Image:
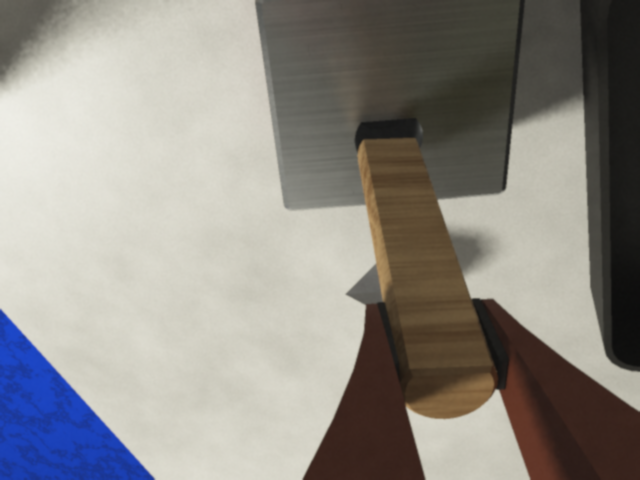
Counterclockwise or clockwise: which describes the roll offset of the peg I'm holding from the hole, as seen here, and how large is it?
Clockwise, 4°.
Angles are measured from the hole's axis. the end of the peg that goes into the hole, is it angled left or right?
left
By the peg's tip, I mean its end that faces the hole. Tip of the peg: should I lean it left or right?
Right.
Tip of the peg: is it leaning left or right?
Left.
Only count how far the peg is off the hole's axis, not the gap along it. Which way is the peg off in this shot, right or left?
It's off to the left.
